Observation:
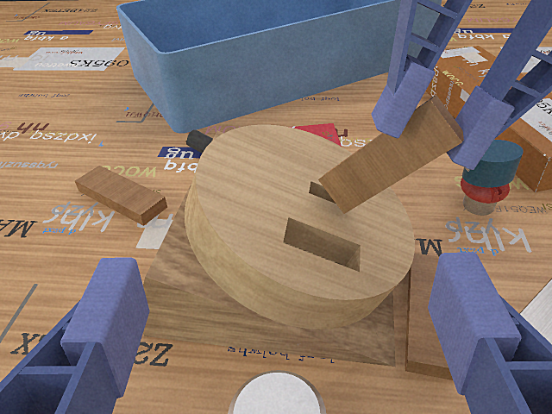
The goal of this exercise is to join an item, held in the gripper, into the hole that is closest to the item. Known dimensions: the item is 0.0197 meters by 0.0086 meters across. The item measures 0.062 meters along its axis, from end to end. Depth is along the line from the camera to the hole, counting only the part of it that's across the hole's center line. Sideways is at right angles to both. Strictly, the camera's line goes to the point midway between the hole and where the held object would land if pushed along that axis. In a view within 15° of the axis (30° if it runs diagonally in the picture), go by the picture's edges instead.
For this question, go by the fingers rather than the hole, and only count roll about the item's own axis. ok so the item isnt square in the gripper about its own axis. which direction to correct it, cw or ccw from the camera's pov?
ccw
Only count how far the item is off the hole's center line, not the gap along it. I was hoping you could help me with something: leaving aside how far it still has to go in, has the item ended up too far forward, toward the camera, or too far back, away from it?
forward
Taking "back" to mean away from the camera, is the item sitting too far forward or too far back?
too far forward
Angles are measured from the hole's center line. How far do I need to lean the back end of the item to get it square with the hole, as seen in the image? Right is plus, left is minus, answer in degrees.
-21°
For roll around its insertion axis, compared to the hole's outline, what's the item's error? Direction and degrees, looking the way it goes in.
Clockwise 24°
